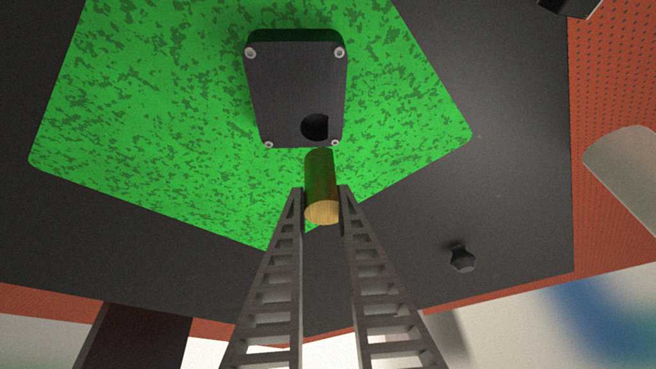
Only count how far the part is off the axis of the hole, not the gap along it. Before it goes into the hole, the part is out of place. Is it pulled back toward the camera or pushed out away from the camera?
Pulled back
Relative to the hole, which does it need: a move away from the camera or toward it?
away
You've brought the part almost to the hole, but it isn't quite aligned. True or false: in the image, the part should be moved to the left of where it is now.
True
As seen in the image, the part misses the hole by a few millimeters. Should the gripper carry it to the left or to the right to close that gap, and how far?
To the left, 1.7 mm
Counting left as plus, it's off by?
-1.7 mm
